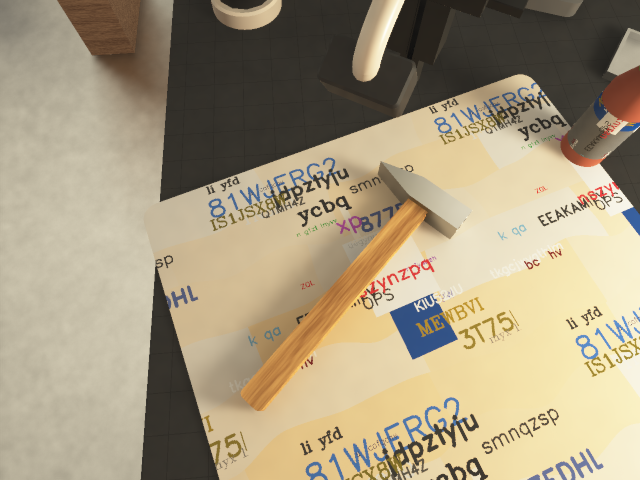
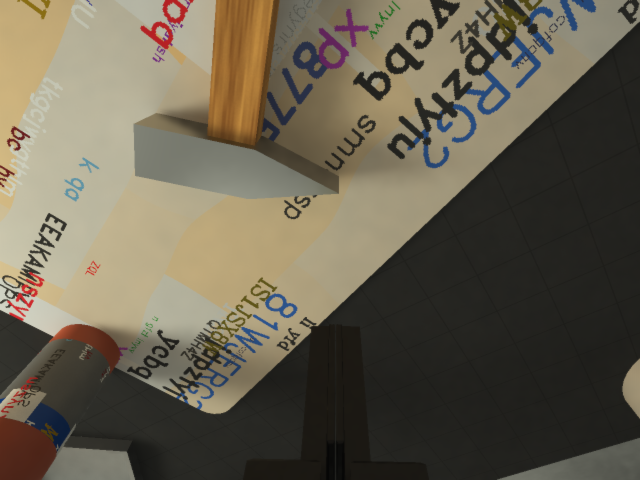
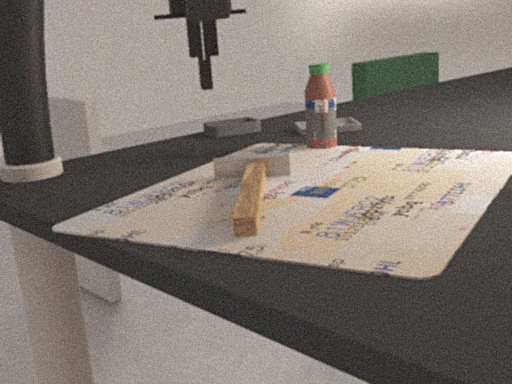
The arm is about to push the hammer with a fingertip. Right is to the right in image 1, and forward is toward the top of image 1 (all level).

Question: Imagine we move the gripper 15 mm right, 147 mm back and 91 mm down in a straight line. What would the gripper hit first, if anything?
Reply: Nothing
